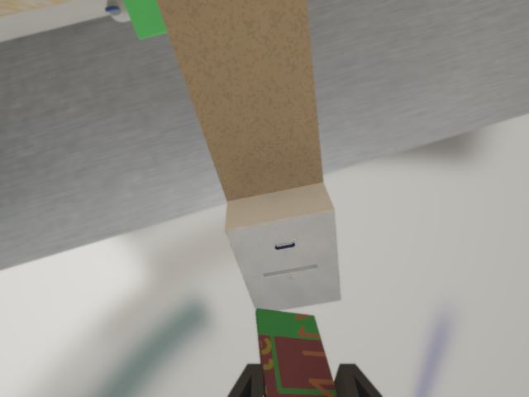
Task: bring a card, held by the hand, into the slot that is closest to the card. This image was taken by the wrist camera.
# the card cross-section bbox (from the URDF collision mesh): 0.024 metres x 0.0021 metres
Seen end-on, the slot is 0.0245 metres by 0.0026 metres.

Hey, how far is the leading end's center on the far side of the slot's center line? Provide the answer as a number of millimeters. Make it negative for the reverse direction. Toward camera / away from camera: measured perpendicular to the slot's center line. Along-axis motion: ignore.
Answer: -1.8
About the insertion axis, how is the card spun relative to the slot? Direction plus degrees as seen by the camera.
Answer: CW 32°
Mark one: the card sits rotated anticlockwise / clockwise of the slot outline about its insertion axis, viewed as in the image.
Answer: clockwise
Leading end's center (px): (285, 313)
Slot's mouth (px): (290, 271)
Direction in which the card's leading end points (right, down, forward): [-0.11, -0.55, 0.83]
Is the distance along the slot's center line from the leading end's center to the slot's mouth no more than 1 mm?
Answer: No
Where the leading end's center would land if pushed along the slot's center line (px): (280, 269)
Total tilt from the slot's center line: 4°
